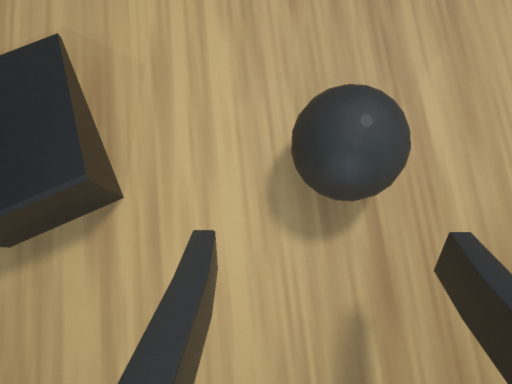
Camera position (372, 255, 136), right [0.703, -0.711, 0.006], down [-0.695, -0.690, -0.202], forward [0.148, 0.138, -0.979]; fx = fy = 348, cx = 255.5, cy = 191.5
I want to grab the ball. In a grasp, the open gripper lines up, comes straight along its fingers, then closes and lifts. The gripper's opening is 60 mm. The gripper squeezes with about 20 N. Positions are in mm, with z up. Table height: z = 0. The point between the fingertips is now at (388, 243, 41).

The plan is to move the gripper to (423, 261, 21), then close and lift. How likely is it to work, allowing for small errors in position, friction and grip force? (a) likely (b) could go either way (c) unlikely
a

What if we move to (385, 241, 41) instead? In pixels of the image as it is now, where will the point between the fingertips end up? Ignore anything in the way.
(327, 264)

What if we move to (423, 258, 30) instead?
(358, 140)

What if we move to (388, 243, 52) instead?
(338, 250)

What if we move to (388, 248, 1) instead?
(296, 245)

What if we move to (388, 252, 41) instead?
(303, 227)
